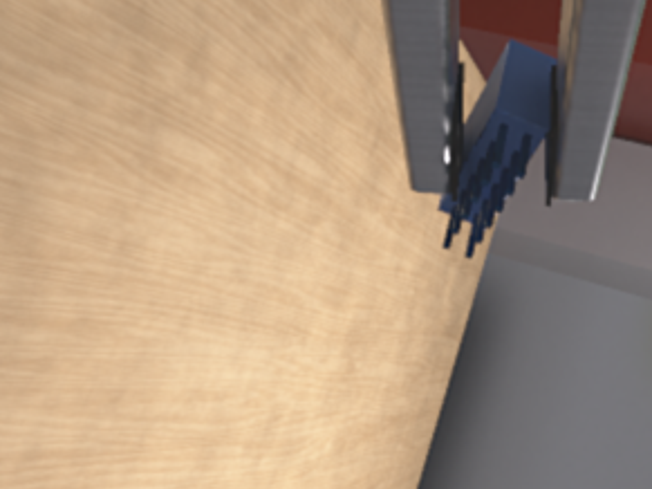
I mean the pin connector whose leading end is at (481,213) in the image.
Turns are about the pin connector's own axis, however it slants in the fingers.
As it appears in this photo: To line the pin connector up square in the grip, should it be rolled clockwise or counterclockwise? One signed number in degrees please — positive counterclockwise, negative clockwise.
22
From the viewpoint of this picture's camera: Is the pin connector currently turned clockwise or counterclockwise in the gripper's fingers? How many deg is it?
22 degrees clockwise
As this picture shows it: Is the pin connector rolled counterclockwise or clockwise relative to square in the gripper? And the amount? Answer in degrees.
22 degrees clockwise
